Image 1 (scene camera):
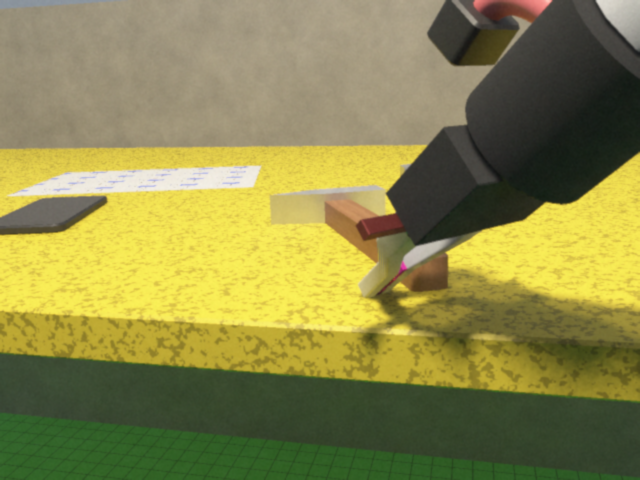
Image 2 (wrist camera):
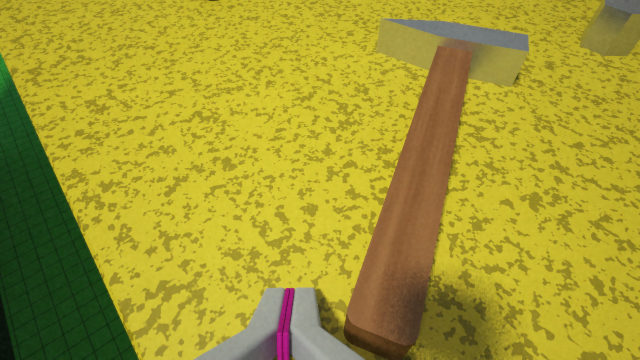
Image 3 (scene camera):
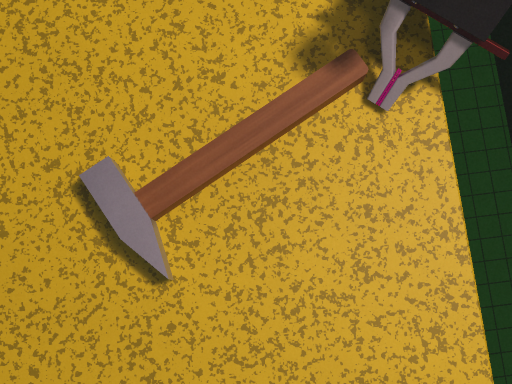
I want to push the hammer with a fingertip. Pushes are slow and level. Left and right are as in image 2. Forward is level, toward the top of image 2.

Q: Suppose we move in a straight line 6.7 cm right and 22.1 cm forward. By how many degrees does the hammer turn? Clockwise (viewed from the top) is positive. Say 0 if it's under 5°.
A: 20

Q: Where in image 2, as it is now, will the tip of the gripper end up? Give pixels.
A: (386, 38)

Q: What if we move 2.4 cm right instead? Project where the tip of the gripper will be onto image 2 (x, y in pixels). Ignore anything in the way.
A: (351, 300)

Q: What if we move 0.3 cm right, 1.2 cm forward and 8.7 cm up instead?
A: (281, 83)

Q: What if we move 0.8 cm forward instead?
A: (291, 281)

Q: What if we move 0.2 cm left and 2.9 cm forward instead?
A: (289, 235)
